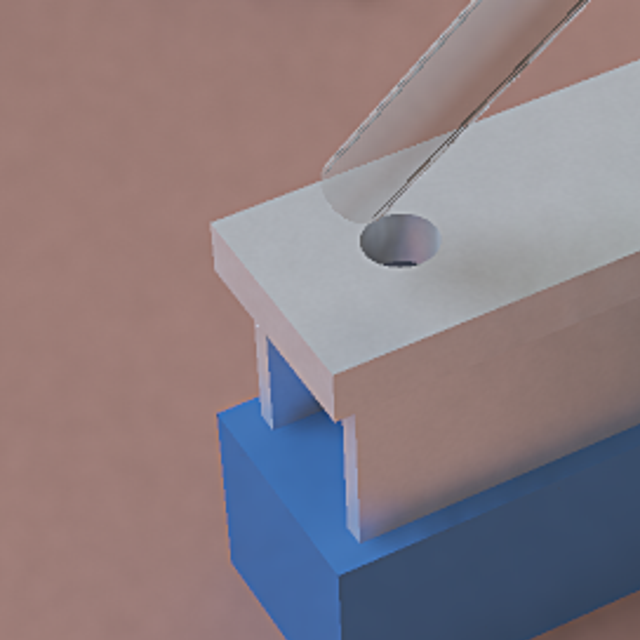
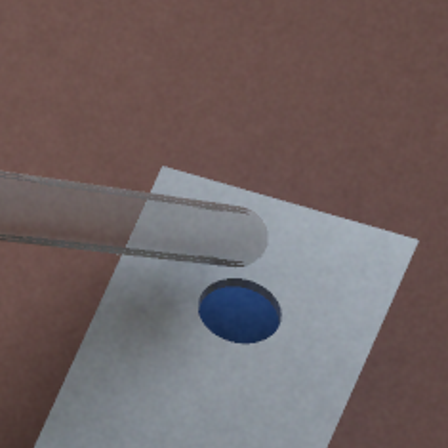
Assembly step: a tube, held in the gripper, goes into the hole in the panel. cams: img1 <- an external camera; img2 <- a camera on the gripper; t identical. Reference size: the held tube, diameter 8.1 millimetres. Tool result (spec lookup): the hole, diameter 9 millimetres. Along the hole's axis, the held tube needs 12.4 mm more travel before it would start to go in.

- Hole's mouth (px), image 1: (400, 240)
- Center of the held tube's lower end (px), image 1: (354, 189)
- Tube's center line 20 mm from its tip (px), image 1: (449, 88)
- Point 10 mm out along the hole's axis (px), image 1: (399, 168)
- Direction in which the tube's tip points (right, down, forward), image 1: [-0.46, 0.34, 0.82]
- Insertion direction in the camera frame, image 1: [0.04, 0.64, 0.77]
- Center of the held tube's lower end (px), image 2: (233, 236)
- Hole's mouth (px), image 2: (238, 310)
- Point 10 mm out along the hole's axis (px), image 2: (240, 298)
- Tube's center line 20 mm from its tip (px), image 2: (124, 222)
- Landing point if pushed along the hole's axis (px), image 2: (231, 255)
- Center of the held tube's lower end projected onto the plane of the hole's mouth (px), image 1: (358, 278)
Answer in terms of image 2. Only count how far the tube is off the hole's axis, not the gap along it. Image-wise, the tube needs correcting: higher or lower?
Lower
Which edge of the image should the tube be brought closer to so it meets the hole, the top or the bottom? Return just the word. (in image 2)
bottom
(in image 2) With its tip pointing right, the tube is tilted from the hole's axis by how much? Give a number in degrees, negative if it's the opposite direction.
33
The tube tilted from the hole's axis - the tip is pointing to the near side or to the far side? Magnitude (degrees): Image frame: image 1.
17 degrees to the far side
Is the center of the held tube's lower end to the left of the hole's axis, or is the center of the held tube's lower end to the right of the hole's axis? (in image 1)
Left
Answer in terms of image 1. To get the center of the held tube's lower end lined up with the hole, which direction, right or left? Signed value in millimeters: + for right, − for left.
4.8
